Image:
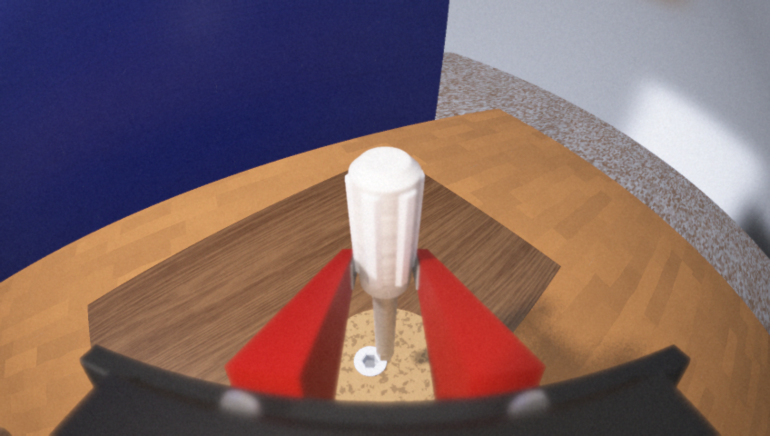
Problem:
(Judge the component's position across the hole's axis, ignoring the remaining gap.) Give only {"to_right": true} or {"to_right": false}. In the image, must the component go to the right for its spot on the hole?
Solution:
{"to_right": false}
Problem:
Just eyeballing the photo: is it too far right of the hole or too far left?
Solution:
It's too far right.
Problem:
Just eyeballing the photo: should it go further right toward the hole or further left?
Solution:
It should go further left.
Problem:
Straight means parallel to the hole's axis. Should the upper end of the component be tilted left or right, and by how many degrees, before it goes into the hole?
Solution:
Right, 2 degrees
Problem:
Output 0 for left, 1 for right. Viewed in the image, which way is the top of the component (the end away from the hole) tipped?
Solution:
0
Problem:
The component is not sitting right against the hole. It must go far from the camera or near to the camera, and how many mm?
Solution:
Far from the camera, by 6 mm.
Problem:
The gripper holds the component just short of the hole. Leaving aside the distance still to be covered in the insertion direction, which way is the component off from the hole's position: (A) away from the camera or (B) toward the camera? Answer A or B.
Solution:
B
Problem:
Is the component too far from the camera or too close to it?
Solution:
Too close to the camera, by 6 mm.
